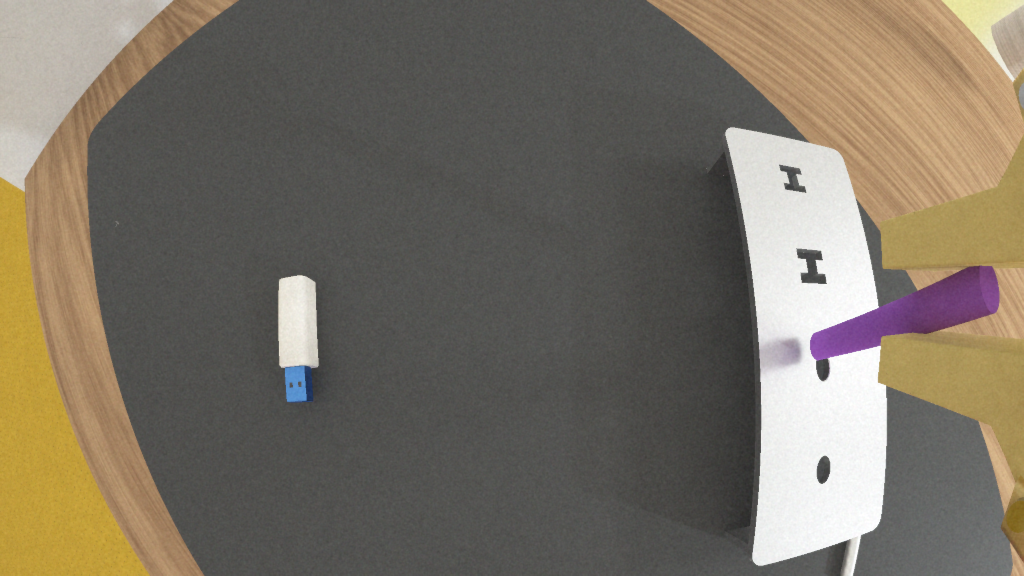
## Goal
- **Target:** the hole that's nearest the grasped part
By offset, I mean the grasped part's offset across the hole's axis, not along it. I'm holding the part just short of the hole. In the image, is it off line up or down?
up

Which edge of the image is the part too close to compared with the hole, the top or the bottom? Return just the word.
top

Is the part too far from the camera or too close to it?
Too close to the camera, by 5.0 mm.

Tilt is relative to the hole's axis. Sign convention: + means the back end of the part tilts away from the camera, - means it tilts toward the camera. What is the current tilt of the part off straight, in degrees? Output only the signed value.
-15
